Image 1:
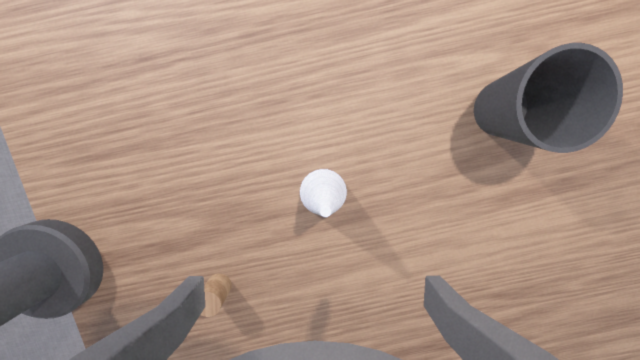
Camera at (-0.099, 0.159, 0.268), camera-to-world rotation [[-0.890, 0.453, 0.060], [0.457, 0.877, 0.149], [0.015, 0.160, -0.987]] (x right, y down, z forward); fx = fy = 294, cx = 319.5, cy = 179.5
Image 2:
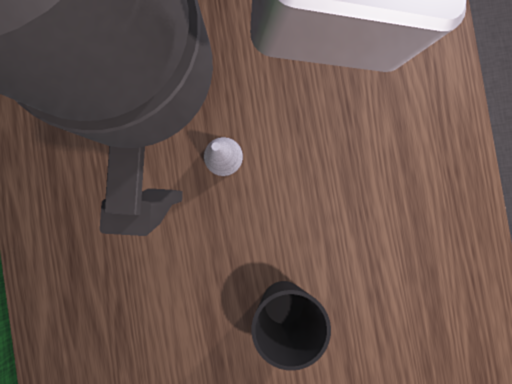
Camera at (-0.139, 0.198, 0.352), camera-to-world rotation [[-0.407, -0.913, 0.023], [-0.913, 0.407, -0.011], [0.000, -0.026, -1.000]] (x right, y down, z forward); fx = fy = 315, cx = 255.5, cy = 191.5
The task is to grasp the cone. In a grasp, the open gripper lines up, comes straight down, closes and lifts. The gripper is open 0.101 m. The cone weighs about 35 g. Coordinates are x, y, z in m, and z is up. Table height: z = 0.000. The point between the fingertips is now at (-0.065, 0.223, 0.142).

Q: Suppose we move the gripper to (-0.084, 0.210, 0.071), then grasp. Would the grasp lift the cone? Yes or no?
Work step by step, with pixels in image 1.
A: Open fingertips: (257, 208) and (404, 209)
Their height above the table: 0.071 m
Way in: clear.
Between the pads: nothing. They close 0.004 m short of it.
Answer: No

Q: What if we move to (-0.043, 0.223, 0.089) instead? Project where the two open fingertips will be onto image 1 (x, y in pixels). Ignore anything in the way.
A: (206, 262) and (363, 261)

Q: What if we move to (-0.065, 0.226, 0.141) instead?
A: (208, 295) and (425, 294)

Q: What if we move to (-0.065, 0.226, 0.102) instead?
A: (232, 259) and (401, 259)

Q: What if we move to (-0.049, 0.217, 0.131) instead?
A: (179, 283) and (381, 283)

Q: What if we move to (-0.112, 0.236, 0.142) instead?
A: (308, 271) and (528, 270)

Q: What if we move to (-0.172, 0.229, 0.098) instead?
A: (395, 182) and (565, 182)

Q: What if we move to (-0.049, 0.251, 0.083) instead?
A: (237, 288) and (387, 288)
